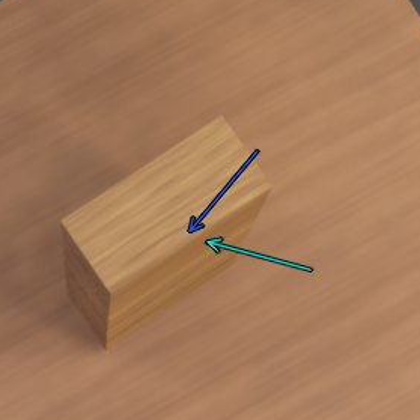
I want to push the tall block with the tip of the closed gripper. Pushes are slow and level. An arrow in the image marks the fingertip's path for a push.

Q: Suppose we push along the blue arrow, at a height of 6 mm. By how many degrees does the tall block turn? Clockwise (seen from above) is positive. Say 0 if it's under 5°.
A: 0
